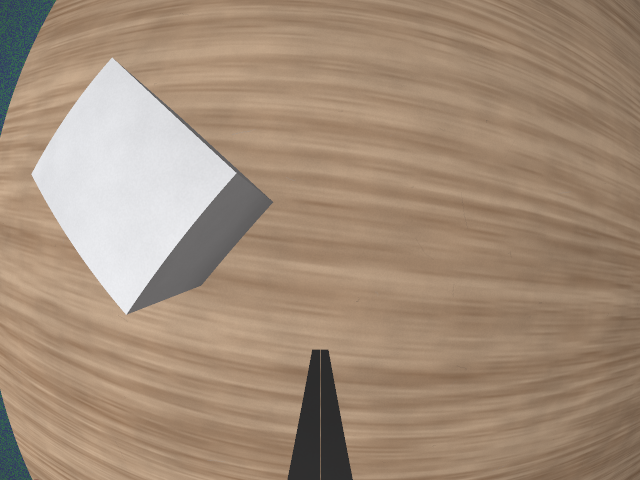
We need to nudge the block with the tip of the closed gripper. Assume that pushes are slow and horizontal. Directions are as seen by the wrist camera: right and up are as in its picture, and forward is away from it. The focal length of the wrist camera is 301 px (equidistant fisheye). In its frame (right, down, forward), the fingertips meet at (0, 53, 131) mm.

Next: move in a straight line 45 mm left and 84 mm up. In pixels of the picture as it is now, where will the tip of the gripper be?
(221, 173)

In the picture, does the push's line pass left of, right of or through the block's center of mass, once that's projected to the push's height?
Right of it

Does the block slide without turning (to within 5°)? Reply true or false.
false

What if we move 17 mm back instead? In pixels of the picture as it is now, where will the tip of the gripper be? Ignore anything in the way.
(320, 372)

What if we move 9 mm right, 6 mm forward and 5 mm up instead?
(339, 343)

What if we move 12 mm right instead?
(347, 356)

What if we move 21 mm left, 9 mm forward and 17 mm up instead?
(275, 315)

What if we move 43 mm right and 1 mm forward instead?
(411, 352)
